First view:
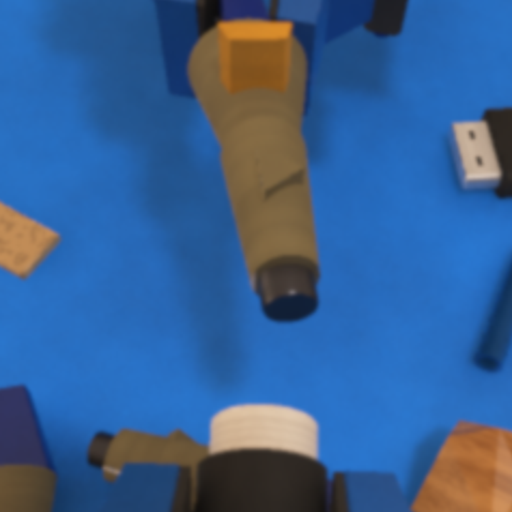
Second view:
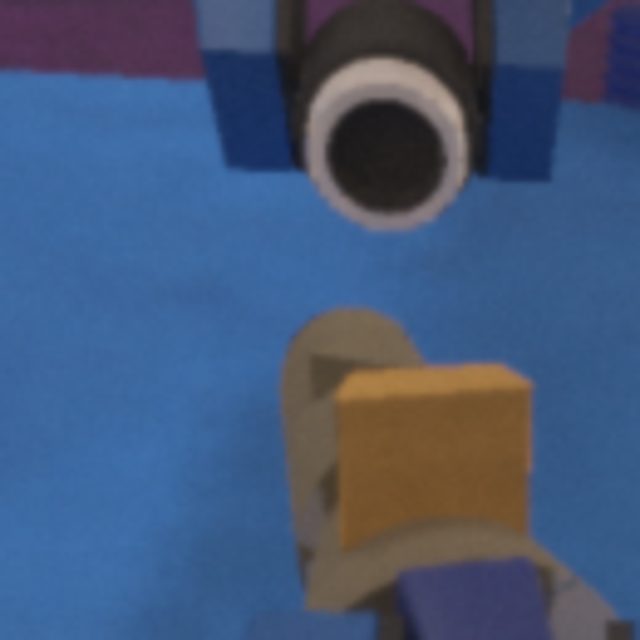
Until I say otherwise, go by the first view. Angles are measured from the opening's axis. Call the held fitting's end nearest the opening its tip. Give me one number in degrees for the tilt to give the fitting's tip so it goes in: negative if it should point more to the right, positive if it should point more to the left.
+10°
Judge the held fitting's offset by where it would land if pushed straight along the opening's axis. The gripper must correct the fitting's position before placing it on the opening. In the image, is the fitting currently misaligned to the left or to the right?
To the right
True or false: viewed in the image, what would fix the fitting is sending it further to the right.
False
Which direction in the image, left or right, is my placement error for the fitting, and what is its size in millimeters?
Right, 3.1 mm
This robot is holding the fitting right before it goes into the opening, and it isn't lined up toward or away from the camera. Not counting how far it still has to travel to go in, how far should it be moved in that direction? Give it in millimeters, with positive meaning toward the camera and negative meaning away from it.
+9.1 mm
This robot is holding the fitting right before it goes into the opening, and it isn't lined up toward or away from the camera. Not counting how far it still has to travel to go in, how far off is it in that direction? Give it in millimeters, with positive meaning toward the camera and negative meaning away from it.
-9.1 mm
